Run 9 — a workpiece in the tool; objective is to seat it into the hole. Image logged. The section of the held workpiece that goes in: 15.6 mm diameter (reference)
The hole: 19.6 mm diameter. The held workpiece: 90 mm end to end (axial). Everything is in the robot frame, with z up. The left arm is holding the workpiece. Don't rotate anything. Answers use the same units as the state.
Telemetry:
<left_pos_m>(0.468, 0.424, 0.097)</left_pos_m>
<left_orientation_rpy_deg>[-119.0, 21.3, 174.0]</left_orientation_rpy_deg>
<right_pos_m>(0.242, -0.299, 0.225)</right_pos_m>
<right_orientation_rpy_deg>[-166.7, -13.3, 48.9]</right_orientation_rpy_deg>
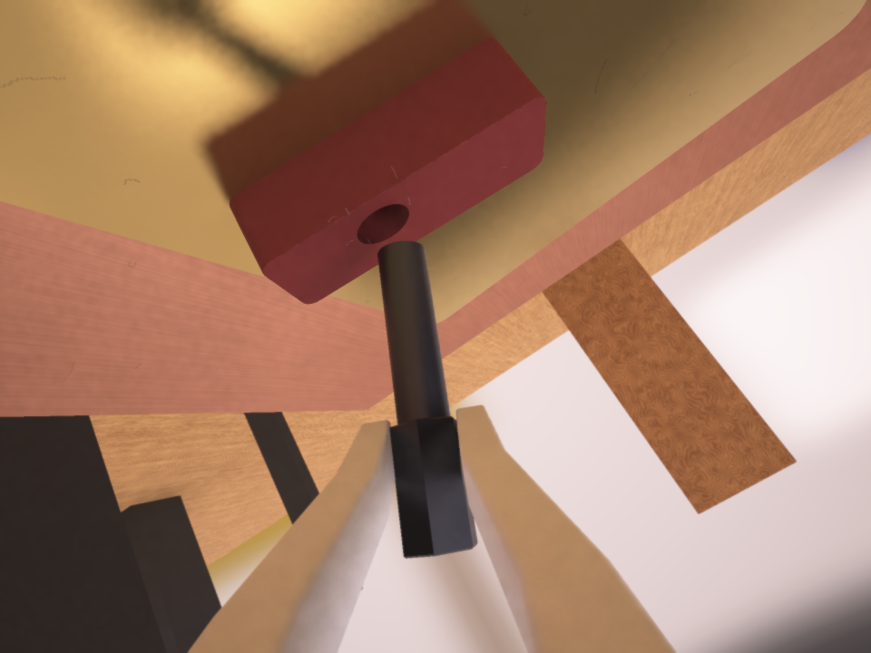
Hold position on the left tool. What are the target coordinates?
(0.468, 0.424, 0.097)

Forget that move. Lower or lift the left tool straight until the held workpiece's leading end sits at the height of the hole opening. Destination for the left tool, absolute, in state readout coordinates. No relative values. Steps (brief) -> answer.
Now at (0.468, 0.424, 0.097)
Move by (0.000, 0.000, -0.013)
x: 0.468 + 0.000 = 0.468
y: 0.424 + 0.000 = 0.424
z: 0.097 - 0.013 = 0.084
So: (0.468, 0.424, 0.084)
